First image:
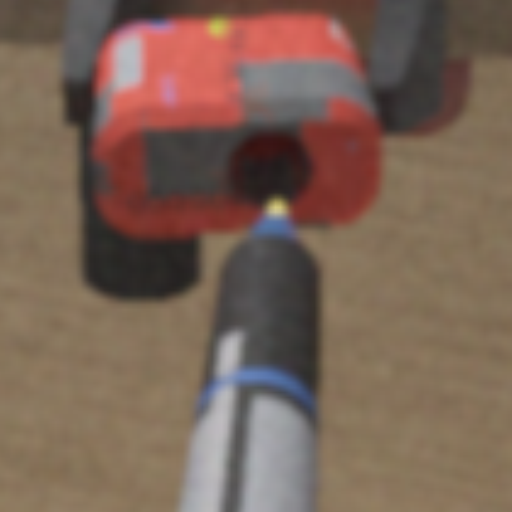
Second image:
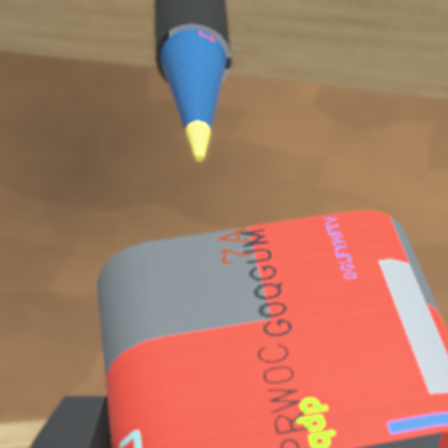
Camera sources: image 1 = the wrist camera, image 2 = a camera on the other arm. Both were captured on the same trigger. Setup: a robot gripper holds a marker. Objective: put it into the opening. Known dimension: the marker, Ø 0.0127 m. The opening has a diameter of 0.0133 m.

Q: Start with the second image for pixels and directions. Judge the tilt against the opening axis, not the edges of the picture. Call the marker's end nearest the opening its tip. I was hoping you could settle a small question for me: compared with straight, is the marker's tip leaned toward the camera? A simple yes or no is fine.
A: No

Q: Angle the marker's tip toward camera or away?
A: toward

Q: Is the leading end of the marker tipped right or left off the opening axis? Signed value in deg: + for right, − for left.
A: -6

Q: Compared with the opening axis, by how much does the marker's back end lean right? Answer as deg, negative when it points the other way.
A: 6

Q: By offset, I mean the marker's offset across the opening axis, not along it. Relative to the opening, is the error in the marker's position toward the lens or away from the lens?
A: Toward the lens

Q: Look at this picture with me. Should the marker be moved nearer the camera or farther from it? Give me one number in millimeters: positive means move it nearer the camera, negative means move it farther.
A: -4.2 mm
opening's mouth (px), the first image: [269, 170]
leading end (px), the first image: [277, 207]
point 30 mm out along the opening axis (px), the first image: [285, 265]
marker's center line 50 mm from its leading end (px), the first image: [261, 383]
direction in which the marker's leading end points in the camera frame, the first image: [0.09, -0.34, 0.94]
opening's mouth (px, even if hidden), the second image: [221, 276]
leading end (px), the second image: [199, 158]
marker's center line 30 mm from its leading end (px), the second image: [192, 36]
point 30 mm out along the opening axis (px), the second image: [192, 146]
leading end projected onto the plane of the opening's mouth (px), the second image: [221, 253]
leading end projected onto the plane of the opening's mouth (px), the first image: [267, 144]

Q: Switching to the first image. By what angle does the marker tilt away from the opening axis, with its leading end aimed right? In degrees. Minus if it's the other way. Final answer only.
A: 6
